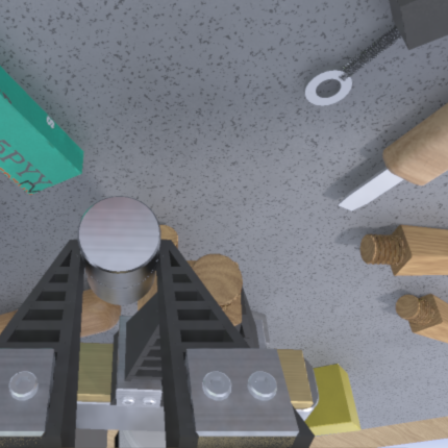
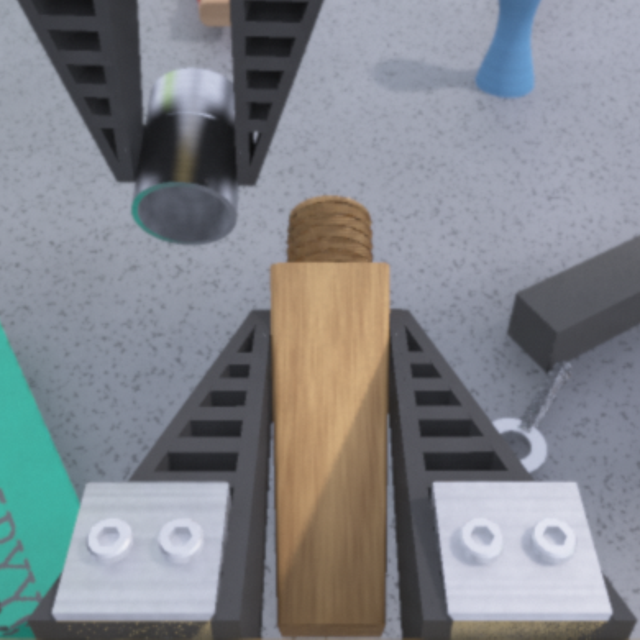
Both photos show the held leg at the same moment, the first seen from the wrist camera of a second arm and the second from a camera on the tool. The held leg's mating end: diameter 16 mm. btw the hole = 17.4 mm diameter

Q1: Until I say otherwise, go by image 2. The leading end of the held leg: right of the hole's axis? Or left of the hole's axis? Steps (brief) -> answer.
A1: Tip at (329, 218), hole at (184, 215)
Gap along the axis ≈ 1.5 mm
Pushed straight in, it lands at (329, 211)
Its miss has a component of 144.7 px right
Scale that way ≈ 5.33 px/mm
Offset = 144.7 / 5.33 = 27.1 mm
Answer: Right
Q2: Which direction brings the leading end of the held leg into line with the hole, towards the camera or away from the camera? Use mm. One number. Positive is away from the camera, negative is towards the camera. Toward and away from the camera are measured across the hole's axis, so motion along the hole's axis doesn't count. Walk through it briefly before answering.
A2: Image 2: tip at (329, 218), hole at (184, 215)
Image 1: tip at (216, 278), hole at (121, 271)
Let g be the gap along the axis, d the offset away from image 2's camera, and s the offset to the right in image 2
s ≈ 27.2 mm
In image 2 it looks -2.9 mm out along the axis: 0.81 g + 0.59 d - 0.06 s = -2.9
In image 1 it looks 3.5 mm out along the axis: 0.3 g - 0.95 d - 0.03 s = 3.5
Solving: g = 1.4 mm, d = -4.1 mm
Answer: 4.1
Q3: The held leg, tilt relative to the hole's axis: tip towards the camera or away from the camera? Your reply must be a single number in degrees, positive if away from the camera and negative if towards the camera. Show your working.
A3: Tip at (329, 218)
50 mm back along its center line: (330, 485)
If it were straight, that would be at (330, 481)
The difference has a component of 4.2 px away from the camera
At about 2.25 px/mm, that's 4.2 / 2.25 = 1.9 mm
Its tail end leans asin(1.9 / 50) = 2° that way, so its tip points towards the camera
Answer: -2
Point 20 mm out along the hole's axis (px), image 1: (121, 290)
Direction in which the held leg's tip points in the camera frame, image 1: [-0.02, -0.38, -0.93]
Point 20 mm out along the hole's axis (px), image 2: (173, 306)
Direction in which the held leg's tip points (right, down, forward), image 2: [0.00, -0.85, 0.53]
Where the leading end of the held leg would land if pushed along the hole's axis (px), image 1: (216, 277)
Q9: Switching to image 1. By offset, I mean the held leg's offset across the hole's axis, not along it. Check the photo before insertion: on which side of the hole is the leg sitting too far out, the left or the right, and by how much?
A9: The right, 27.0 mm
